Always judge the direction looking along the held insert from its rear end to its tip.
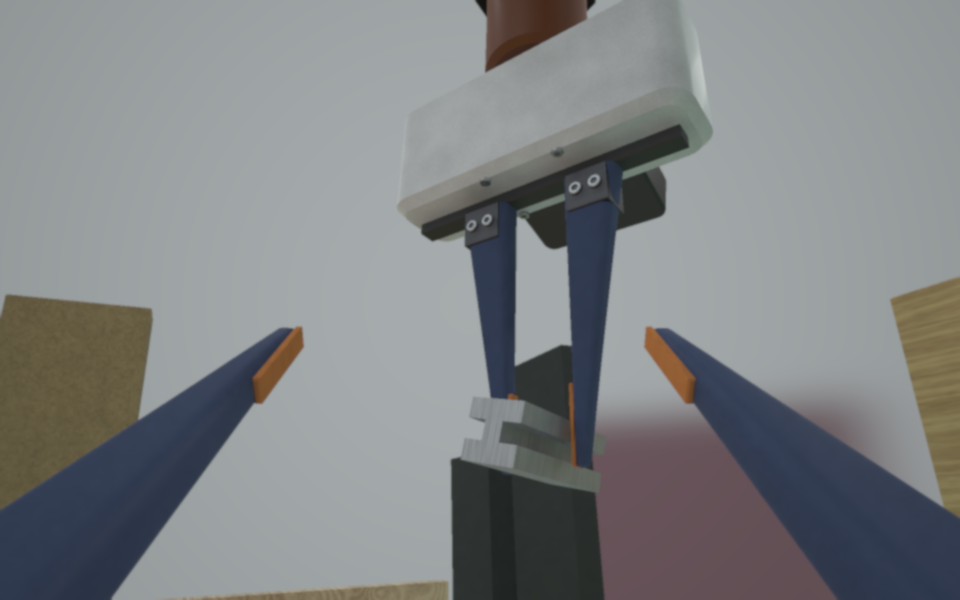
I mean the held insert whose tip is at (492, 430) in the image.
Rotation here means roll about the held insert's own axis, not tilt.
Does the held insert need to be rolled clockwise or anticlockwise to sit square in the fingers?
clockwise
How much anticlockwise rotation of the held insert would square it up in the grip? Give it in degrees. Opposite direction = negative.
-12
